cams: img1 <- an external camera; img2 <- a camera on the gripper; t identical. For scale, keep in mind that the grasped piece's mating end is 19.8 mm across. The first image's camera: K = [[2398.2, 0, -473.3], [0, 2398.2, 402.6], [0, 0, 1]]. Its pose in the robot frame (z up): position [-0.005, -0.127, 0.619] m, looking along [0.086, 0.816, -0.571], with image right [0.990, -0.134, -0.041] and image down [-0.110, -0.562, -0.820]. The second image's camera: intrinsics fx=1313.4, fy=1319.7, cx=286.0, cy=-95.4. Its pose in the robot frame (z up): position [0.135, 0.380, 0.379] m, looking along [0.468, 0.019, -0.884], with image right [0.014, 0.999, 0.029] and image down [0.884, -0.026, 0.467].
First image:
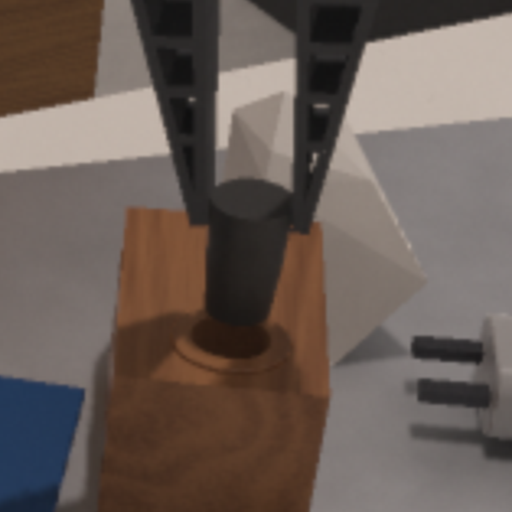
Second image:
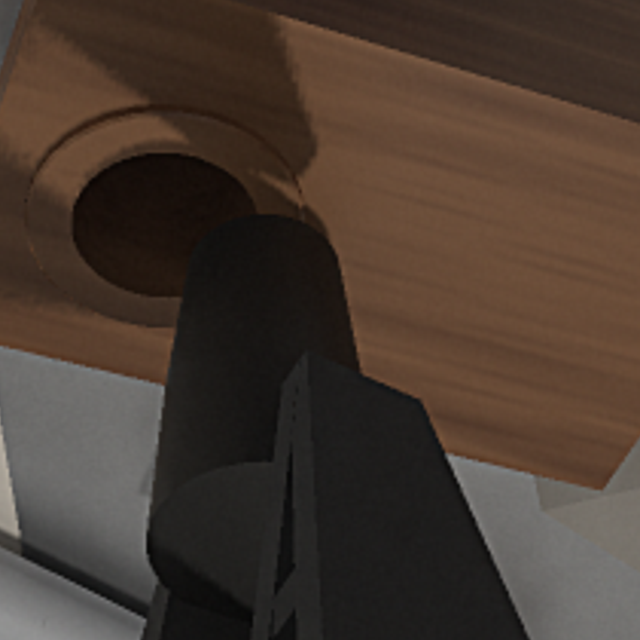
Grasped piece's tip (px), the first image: (237, 308)
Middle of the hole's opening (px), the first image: (230, 337)
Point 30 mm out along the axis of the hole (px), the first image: (245, 238)
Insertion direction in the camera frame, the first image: [0.04, 0.82, 0.57]
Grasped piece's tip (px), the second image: (263, 274)
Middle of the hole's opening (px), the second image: (165, 227)
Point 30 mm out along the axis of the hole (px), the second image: (147, 458)
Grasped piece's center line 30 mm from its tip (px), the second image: (265, 509)
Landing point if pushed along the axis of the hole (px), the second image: (263, 264)
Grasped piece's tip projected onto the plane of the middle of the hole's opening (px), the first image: (236, 313)

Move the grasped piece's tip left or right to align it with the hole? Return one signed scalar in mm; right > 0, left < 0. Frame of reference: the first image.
-1

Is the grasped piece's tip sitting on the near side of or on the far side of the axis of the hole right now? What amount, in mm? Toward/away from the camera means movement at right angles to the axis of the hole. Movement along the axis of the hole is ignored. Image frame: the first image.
Far side, 12 mm

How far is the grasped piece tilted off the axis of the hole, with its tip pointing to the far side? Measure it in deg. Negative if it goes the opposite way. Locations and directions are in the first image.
+1
